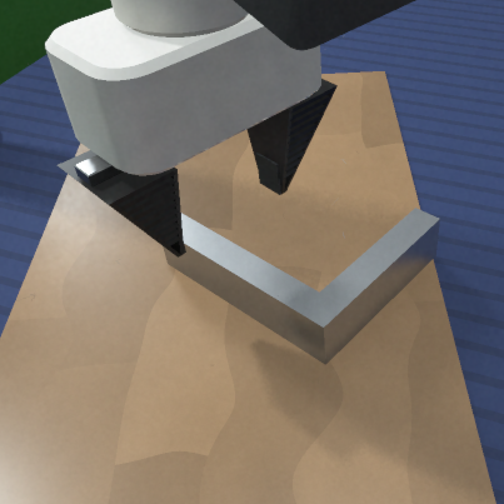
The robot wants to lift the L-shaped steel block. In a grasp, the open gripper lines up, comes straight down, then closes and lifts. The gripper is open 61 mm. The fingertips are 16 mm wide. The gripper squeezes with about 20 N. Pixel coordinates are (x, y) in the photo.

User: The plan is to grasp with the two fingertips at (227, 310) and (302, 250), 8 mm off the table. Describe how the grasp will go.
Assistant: It's held firmly, and lifts cleanly.
